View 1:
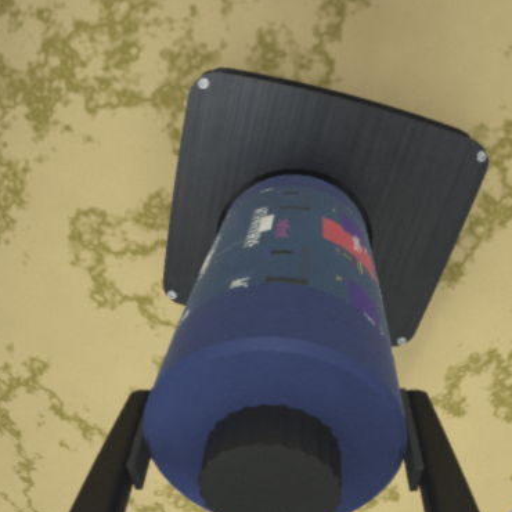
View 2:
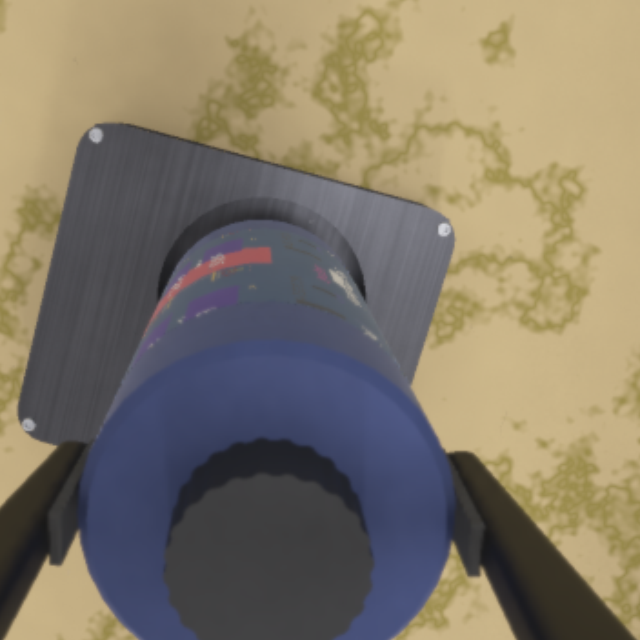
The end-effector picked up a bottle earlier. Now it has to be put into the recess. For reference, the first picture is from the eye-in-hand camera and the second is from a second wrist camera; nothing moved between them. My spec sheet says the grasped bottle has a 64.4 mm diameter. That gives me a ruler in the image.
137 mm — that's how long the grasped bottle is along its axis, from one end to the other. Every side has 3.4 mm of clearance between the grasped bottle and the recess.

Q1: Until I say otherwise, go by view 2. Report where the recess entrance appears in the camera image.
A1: (261, 301)
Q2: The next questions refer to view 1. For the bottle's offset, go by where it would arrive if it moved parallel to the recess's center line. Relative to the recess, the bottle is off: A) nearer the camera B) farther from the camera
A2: A
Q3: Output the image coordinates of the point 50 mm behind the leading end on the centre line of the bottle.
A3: (288, 298)
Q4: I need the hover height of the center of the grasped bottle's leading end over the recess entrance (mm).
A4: 6.7 mm
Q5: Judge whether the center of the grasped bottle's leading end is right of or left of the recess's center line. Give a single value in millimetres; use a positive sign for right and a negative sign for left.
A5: -0.1
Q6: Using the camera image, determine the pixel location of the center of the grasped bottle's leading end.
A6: (294, 243)
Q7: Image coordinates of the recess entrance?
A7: (294, 242)
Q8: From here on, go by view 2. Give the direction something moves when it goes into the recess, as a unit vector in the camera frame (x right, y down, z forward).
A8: [0.01, -0.15, 0.99]
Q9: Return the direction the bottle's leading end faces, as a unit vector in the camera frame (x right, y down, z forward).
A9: [-0.01, -0.19, 0.98]
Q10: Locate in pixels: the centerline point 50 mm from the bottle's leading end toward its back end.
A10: (262, 367)
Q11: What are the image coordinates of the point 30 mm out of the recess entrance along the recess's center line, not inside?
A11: (259, 324)
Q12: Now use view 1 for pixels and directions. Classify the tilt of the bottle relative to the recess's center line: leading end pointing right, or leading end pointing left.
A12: right
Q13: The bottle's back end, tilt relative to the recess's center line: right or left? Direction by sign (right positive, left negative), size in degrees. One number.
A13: -2
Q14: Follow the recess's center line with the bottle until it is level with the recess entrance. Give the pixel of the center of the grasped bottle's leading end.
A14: (294, 237)
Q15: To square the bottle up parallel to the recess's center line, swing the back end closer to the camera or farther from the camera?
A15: farther
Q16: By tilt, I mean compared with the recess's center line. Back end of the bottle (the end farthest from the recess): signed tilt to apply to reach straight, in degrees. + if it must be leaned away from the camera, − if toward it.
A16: 2°
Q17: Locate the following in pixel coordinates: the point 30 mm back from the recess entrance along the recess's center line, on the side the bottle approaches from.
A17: (293, 274)
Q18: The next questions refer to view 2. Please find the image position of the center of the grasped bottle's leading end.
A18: (260, 314)
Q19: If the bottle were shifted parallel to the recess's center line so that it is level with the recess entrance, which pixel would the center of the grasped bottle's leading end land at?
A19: (261, 309)
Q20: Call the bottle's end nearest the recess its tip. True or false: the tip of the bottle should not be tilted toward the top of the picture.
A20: True
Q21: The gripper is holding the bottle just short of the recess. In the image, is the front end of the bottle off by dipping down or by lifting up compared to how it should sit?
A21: up
